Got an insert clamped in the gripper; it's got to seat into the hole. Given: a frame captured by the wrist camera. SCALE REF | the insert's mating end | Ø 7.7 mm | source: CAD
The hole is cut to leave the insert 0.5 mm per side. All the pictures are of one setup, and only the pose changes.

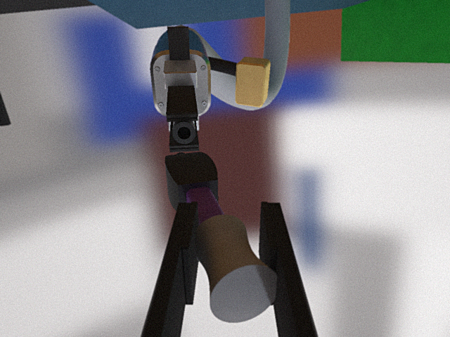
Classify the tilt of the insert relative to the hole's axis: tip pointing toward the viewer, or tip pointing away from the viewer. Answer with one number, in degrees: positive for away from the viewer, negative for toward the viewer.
1
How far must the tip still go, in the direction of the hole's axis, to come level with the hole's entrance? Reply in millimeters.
45.1 mm

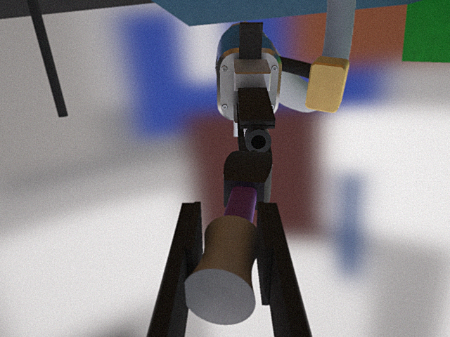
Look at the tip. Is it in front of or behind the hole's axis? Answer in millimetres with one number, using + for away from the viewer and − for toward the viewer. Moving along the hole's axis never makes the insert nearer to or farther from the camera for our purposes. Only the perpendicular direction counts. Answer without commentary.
0.6
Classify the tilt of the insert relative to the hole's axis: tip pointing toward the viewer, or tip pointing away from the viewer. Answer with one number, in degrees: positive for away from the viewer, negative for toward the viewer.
3
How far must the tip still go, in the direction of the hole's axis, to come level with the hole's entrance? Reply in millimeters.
18.5 mm

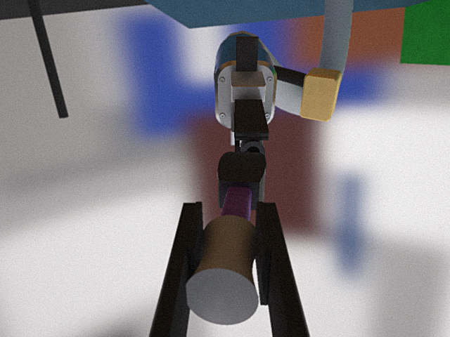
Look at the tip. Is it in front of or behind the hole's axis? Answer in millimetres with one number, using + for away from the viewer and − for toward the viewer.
-9.2
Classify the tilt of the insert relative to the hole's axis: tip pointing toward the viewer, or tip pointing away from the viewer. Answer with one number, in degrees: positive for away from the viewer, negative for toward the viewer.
2
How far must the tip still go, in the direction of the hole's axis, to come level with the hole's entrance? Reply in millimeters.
27.2 mm

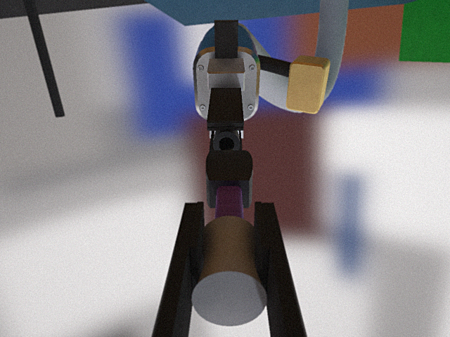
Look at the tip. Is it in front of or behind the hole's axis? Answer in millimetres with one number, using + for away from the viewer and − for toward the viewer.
2.5
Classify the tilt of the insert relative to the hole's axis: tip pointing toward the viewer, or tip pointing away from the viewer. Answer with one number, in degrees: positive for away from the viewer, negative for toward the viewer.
0
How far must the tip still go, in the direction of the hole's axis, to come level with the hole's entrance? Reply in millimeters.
9.4 mm

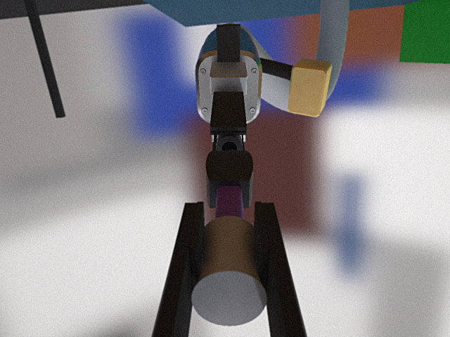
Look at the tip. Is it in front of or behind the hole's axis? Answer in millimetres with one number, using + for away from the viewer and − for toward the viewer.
0.0
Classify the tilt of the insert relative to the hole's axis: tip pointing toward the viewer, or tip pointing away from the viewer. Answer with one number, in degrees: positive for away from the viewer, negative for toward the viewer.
0
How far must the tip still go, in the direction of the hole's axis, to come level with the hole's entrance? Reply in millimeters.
9.5 mm

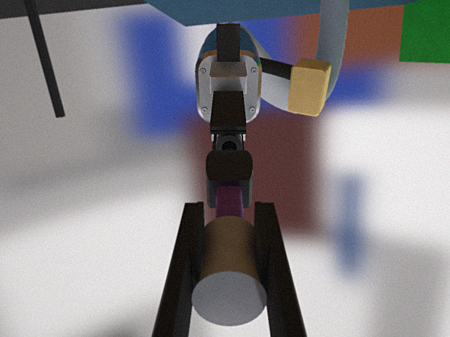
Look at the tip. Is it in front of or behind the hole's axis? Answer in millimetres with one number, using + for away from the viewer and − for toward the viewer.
0.0
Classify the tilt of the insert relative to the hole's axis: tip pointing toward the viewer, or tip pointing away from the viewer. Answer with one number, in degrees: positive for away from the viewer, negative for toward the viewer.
0
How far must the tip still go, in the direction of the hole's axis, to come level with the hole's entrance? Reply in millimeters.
10.3 mm

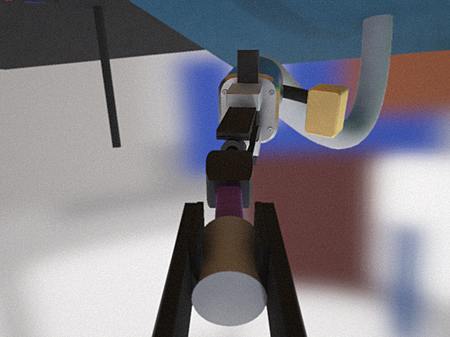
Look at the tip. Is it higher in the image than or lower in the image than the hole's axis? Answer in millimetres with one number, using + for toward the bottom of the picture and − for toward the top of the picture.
-5.0
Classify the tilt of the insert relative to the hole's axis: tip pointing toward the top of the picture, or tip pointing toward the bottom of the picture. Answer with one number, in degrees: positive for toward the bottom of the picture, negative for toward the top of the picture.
-7
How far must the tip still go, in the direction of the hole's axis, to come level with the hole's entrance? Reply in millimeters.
24.3 mm

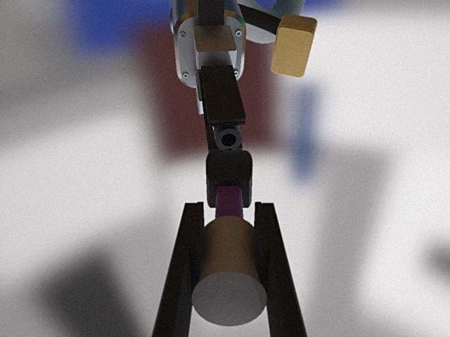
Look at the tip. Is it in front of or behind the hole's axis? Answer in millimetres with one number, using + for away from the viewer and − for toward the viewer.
1.0
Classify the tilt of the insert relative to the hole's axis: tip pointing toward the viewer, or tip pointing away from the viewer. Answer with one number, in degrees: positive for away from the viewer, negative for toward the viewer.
17
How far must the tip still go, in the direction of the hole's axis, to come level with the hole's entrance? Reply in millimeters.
12.1 mm
